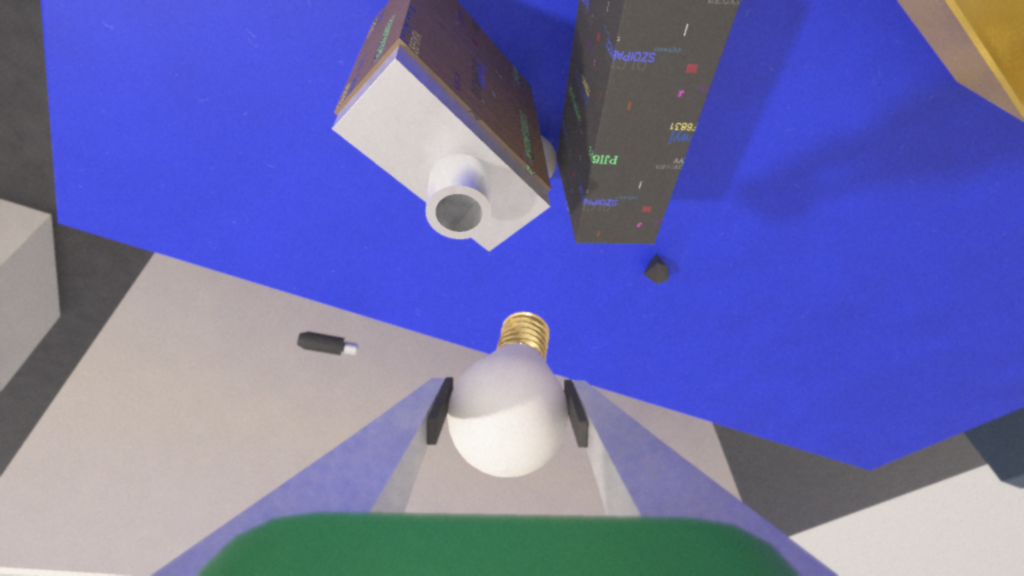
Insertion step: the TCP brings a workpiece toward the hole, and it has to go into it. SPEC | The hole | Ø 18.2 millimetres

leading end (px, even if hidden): x=526, y=329
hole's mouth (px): x=459, y=213
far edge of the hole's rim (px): x=460, y=231
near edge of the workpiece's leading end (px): x=527, y=312
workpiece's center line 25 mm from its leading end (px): x=515, y=381
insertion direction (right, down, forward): [-0.06, -0.72, 0.69]
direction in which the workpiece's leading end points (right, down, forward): [0.15, -0.59, 0.79]
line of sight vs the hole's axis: 37°
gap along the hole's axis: 45.9 mm
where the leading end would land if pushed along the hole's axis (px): x=518, y=244
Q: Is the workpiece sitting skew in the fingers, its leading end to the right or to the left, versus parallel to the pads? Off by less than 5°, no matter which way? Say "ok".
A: right
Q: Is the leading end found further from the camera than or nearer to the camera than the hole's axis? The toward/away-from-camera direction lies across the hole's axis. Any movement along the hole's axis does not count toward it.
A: further
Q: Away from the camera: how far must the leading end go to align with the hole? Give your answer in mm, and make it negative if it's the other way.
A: -16.7
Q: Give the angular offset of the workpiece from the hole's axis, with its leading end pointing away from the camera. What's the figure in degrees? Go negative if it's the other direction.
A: +10
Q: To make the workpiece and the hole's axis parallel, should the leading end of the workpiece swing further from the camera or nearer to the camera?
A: nearer
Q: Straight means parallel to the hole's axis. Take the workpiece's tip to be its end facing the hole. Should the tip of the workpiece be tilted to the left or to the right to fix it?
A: The tip should be tilted to the left.
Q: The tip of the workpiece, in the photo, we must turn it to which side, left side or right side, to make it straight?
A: left
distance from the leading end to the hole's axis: 28.6 mm
